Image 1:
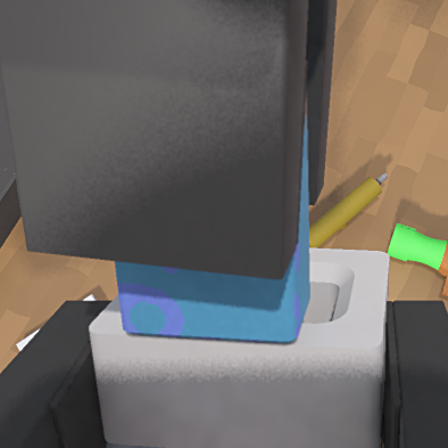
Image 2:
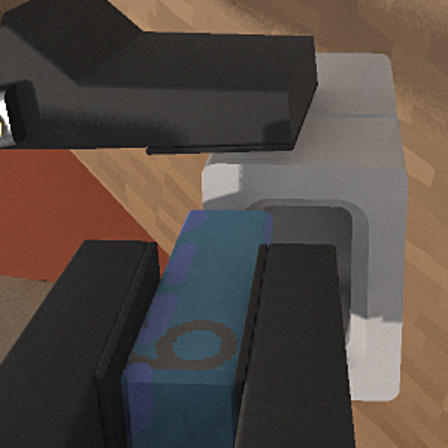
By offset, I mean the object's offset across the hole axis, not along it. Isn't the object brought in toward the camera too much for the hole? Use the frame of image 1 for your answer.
Yes

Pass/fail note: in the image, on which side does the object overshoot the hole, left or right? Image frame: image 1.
Left

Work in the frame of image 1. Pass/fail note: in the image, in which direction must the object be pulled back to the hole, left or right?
Right
